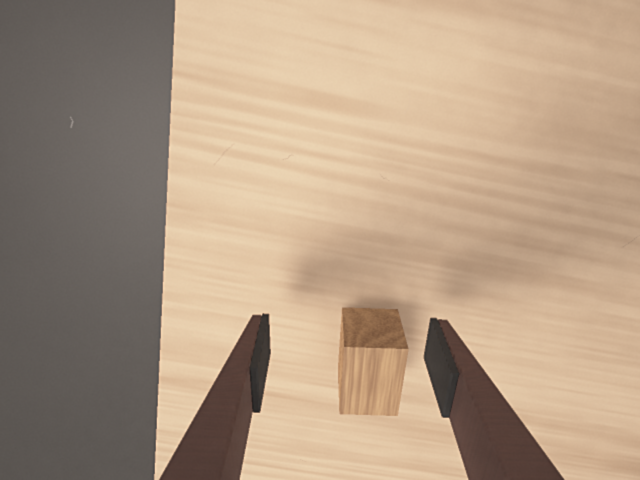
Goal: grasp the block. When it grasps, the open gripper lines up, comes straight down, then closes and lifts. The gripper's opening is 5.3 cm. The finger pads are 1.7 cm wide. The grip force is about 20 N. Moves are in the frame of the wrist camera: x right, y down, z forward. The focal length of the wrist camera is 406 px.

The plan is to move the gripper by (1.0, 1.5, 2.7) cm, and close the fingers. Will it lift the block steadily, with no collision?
Yes.

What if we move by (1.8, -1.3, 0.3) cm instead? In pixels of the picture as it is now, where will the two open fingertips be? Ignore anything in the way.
(322, 292) and (475, 296)
